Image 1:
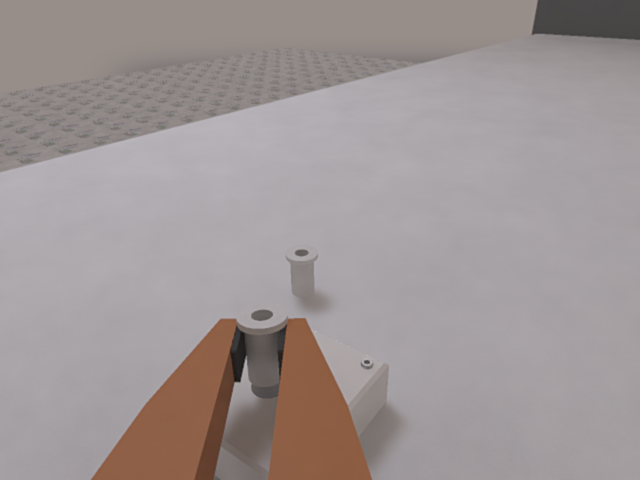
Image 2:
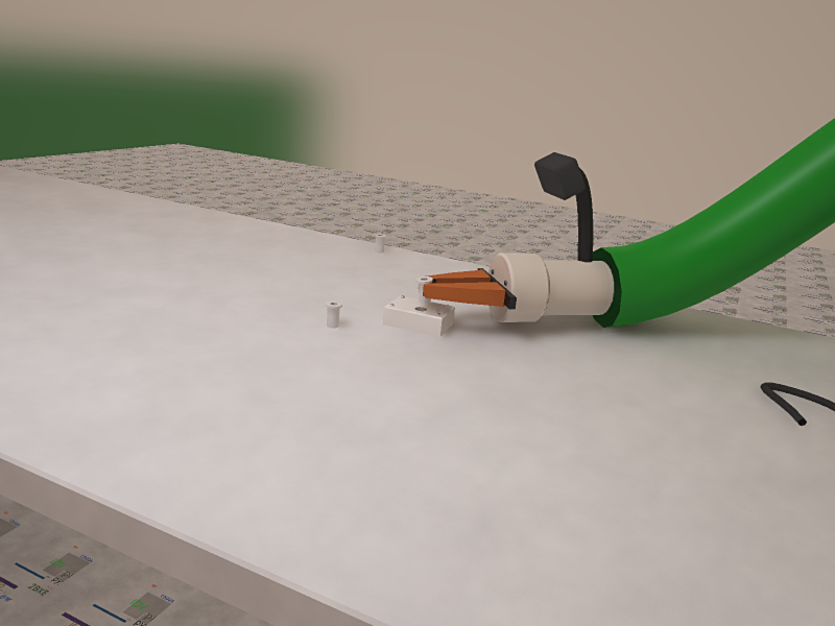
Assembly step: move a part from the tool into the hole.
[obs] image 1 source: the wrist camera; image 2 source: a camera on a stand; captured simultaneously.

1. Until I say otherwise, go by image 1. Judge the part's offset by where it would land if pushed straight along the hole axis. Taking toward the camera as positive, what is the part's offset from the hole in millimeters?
3.4 mm
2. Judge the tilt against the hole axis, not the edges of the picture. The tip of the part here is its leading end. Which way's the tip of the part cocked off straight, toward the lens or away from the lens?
Toward
